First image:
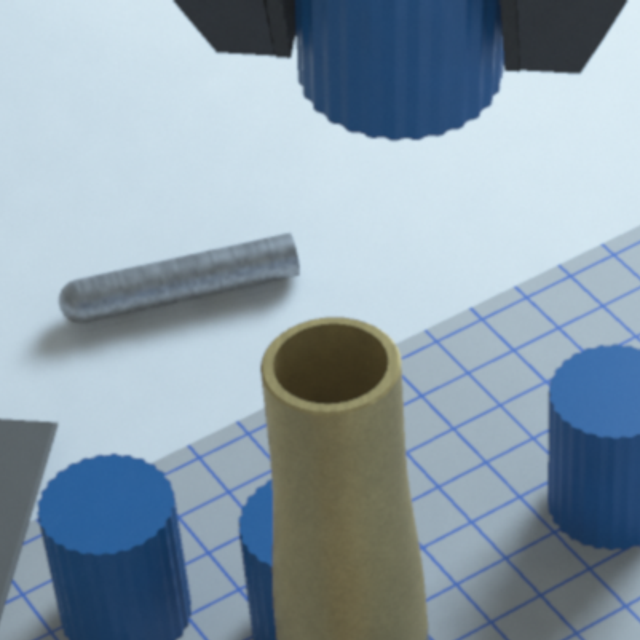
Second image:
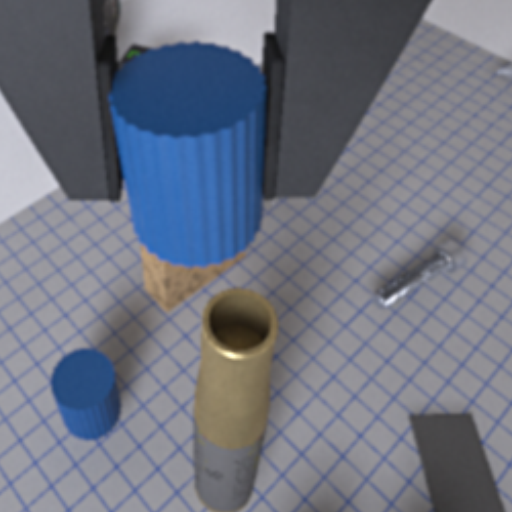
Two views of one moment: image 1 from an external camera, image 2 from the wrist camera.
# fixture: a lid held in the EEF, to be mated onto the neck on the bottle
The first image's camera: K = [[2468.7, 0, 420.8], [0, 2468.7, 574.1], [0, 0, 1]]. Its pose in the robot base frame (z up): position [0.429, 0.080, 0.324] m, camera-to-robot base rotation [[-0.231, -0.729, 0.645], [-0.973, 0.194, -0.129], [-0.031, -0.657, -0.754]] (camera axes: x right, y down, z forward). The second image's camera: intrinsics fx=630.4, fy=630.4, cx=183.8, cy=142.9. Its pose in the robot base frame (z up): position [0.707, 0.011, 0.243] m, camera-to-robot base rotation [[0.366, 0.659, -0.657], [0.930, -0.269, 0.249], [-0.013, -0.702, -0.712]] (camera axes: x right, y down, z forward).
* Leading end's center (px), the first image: (400,71)
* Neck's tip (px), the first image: (330,363)
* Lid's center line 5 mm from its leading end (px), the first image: (400,35)
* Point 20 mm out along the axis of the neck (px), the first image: (320,239)
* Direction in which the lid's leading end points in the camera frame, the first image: [-0.01, 0.61, 0.79]
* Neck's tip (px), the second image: (239,320)
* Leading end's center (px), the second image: (197,214)
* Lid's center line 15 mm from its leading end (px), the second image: (192,151)
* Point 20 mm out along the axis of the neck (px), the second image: (244,271)
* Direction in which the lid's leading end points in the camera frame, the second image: [0.07, 0.74, 0.67]
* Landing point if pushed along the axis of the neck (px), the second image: (196,333)
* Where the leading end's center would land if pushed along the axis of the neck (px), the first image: (413,351)
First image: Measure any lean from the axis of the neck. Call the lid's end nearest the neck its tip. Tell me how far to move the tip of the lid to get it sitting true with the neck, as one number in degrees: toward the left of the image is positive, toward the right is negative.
-2°
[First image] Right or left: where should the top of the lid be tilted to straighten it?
left
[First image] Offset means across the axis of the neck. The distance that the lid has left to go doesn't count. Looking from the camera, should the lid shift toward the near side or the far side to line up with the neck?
Near side
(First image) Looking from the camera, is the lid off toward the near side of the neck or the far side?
Far side
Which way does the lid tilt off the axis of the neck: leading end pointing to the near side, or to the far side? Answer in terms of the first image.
Far side
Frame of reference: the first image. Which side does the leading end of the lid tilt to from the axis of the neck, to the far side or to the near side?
Far side
